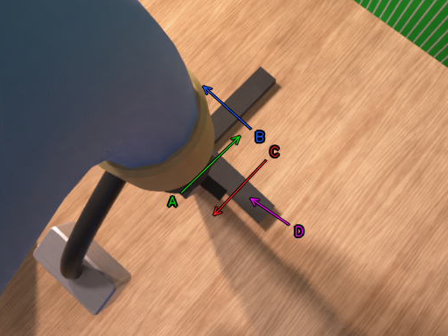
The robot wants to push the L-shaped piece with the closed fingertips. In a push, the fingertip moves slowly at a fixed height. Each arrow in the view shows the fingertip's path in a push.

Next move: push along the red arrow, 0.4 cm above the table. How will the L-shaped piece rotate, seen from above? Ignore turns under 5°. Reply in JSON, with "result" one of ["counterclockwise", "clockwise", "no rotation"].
{"result": "clockwise"}
